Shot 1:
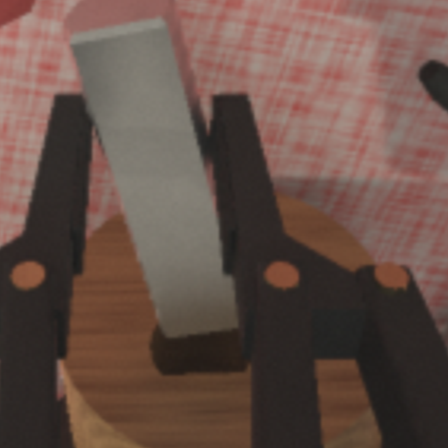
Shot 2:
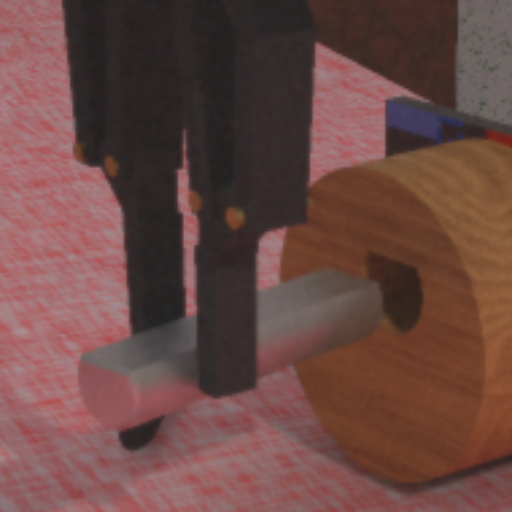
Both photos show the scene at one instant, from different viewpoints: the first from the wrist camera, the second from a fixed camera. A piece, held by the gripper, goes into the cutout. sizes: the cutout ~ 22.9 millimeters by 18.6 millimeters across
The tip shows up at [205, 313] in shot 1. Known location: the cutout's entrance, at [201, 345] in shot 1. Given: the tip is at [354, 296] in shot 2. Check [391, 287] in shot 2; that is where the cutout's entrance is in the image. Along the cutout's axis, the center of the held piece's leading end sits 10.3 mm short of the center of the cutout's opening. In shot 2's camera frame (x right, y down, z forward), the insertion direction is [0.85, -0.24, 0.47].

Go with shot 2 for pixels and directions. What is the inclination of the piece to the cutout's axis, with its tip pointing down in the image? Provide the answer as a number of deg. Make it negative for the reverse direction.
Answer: -4
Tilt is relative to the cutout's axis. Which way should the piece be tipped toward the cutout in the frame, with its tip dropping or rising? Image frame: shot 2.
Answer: dropping
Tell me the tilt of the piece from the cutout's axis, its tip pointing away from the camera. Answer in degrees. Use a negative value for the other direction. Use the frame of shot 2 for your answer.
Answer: 9
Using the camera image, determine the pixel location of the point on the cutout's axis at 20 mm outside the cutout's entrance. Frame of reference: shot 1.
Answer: [199, 285]
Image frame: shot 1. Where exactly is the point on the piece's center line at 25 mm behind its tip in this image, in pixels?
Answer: [182, 234]
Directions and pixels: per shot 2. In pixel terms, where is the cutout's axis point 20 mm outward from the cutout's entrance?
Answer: [324, 305]
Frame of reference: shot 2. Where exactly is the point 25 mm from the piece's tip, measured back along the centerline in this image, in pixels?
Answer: [281, 323]
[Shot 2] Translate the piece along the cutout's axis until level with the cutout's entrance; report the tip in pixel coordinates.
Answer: [388, 287]
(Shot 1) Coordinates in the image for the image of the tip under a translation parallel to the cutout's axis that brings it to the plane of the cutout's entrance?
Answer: [206, 343]
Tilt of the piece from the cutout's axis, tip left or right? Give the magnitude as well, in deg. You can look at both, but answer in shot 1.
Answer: 10° right
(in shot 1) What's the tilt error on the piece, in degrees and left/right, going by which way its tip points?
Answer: 10° right
